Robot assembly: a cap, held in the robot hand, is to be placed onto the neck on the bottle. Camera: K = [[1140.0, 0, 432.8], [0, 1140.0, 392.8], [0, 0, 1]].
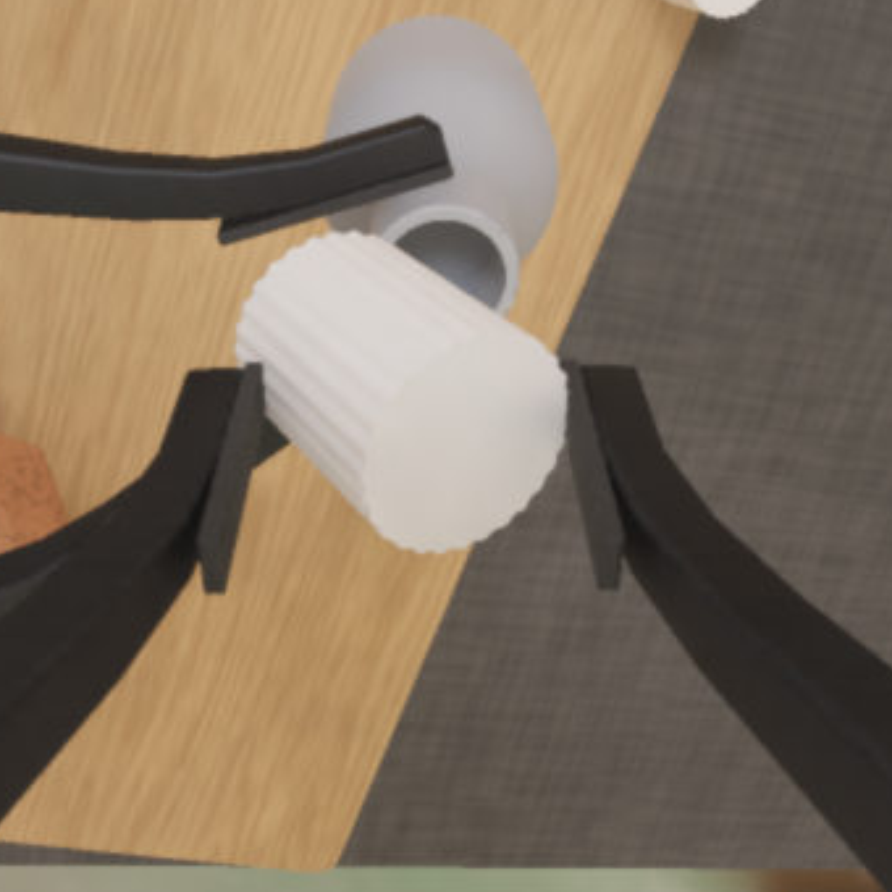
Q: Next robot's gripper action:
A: Swing the cap's tail end 31° to the left, pivoting on its leading end. Move the cap 13.7 mm to the right and 1.3 mm nearer to the camera. Then guide it straight on.
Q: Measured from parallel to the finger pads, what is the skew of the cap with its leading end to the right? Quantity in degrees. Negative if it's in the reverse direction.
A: -31
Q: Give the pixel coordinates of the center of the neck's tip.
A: (444, 278)
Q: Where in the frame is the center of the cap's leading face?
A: (331, 331)
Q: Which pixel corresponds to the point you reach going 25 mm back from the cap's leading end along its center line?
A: (444, 424)
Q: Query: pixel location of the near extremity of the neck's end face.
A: (448, 206)
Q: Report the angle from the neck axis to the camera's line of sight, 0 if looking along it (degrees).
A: 24°
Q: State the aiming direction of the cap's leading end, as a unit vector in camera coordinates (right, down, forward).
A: [-0.53, -0.43, 0.73]
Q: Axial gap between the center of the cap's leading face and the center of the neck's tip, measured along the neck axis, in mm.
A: 14.0 mm
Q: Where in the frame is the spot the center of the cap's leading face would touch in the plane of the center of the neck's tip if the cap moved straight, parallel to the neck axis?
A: (338, 282)
